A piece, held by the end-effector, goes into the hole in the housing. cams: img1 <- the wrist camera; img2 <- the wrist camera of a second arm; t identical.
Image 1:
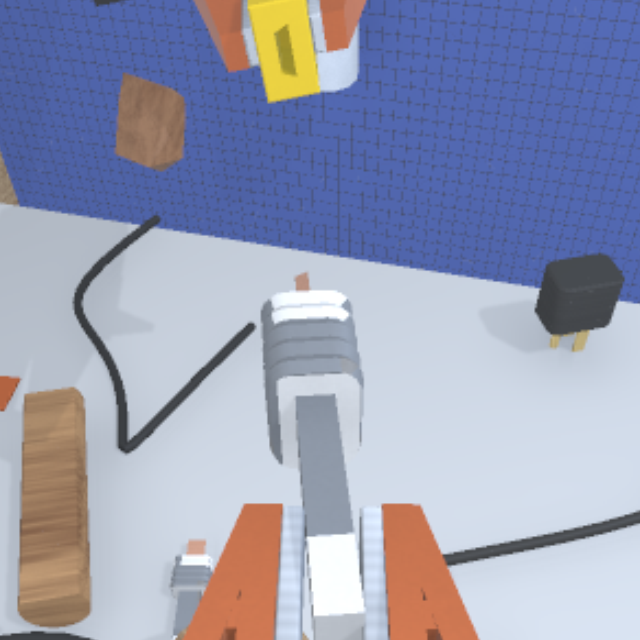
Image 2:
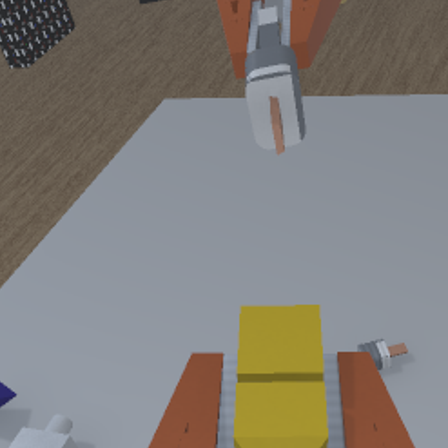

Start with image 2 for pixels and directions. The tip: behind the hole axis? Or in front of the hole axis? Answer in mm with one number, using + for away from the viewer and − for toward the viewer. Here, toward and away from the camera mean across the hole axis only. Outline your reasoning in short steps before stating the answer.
Image 2: tip at (278, 139), hole at (280, 348)
Image 1: tip at (302, 294), hole at (285, 52)
Let g be the gap along the axis, d the offset away from image 2's camera, and s the offset to the right in image 2
s ≈ -0.1 mm
In image 2 it looks 44.9 mm out along the axis: 0.7 g - 0.71 d = 44.9
In image 1 it looks 29.3 mm out along the axis: 0.38 g + 0.92 d + 0.14 s = 29.3
Solving: g = 68.0 mm, d = 3.8 mm
Answer: 3.8

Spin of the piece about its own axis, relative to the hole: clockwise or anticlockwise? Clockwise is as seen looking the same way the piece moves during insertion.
clockwise

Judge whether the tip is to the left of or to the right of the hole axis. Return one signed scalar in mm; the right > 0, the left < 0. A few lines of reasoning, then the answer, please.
Tip at (278, 139), hole at (280, 348)
Gap along the axis ≈ 68.1 mm
Pushed straight in, it lands at (279, 368)
Its miss has a component of 0.6 px to the left
Scale that way ≈ 6.86 px/mm
Offset = 0.6 / 6.86 = 0.1 mm
Answer: -0.1

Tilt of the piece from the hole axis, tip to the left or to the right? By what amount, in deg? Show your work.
Tip at (278, 139)
50 mm back along its center line: (271, 40)
If it were straight, that would be at (277, 45)
The difference has a component of 6.7 px to the left
At about 3.79 px/mm, that's 6.7 / 3.79 = 1.8 mm
Its back end leans asin(1.8 / 50) = 2° that way, so its tip points to the right
Answer: 2° right

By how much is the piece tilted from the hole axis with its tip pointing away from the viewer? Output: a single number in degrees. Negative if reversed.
1

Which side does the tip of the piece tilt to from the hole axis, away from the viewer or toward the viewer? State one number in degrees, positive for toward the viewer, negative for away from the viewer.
-1
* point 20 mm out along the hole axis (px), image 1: (287, 103)
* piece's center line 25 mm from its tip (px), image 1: (314, 413)
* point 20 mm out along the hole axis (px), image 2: (279, 262)
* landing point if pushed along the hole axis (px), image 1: (290, 74)

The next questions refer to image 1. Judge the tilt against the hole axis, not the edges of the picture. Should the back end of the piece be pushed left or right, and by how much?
Left, 2°

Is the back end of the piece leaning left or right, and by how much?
Right, 2°

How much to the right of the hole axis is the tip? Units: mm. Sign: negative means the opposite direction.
0.7

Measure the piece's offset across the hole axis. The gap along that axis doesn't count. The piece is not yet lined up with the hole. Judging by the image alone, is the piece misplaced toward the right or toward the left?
Toward the right

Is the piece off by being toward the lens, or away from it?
Away from the lens, 3.9 mm.

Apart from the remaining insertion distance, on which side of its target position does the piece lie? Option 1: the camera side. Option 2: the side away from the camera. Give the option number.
2
